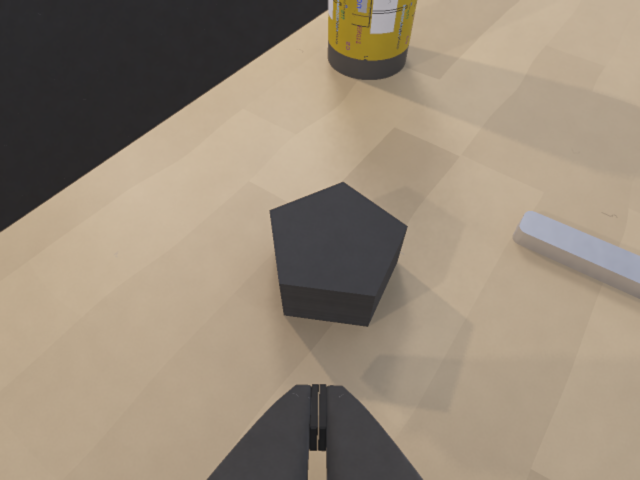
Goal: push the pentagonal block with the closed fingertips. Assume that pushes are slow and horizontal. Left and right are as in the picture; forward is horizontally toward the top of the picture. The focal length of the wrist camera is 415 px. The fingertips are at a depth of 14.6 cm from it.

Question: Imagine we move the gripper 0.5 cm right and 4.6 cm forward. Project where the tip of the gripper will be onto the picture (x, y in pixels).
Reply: (330, 280)

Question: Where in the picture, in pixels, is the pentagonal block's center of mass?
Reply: (333, 254)

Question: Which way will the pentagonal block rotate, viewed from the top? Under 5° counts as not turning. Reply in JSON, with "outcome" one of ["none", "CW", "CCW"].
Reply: {"outcome": "none"}
